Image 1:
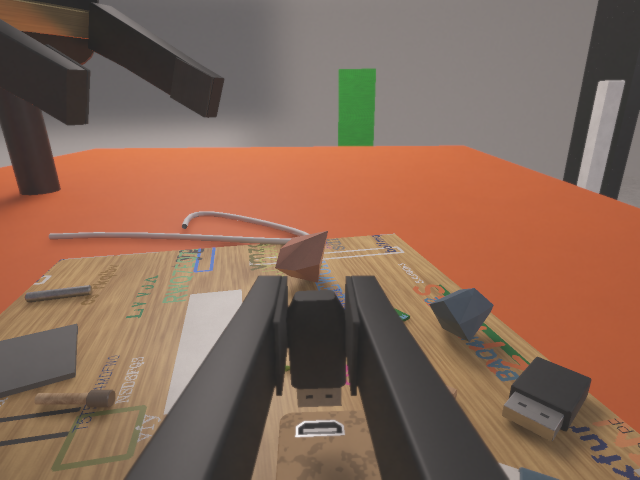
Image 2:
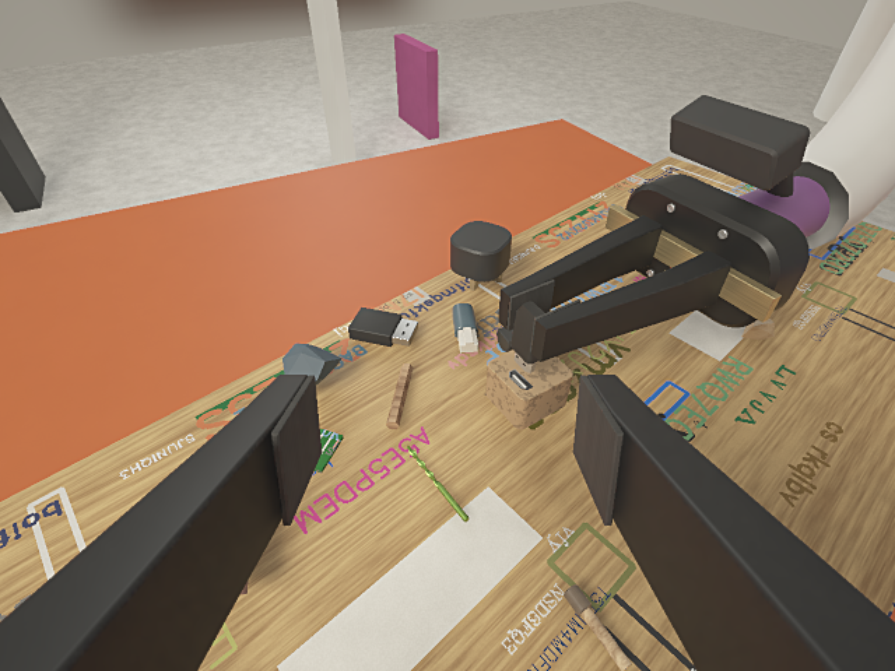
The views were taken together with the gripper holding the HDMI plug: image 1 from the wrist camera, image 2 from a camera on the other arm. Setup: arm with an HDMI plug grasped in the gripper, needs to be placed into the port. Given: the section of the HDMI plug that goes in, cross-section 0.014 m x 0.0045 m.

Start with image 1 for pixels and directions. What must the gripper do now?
Shift the HDMI plug 1 mm away from the camera. Then slide it straight in.
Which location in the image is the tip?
(319, 402)
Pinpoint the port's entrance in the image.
(319, 428)
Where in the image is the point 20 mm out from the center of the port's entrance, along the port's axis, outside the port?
(319, 379)
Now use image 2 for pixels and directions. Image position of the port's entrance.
(519, 380)
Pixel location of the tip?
(522, 364)
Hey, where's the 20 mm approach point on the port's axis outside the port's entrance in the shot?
(523, 354)
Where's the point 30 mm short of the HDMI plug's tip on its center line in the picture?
(531, 323)
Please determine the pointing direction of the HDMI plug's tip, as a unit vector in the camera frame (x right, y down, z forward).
[-0.03, 0.73, 0.68]
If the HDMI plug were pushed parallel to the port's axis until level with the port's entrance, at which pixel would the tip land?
(520, 379)
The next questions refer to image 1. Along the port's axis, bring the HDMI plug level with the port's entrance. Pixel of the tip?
(320, 430)
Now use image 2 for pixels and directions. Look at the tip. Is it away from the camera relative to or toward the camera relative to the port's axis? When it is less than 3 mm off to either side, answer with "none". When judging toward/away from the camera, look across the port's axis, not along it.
none
